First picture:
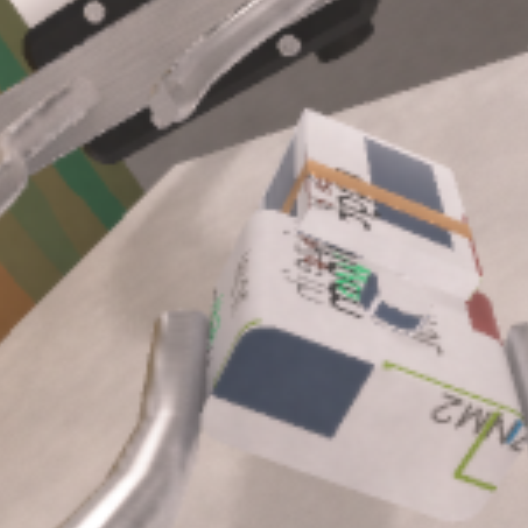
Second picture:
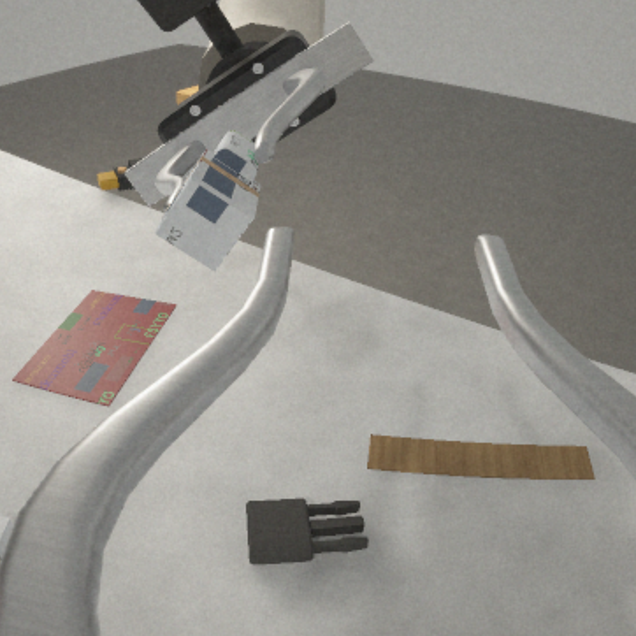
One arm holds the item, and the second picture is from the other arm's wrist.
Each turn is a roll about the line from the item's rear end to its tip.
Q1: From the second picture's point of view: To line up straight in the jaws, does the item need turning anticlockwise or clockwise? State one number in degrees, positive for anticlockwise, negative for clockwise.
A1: -21
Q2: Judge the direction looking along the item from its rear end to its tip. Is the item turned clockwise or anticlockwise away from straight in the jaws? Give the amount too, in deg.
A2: Clockwise, 21°
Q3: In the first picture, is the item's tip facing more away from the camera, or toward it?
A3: Away
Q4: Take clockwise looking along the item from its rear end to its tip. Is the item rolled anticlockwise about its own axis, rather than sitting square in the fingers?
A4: No
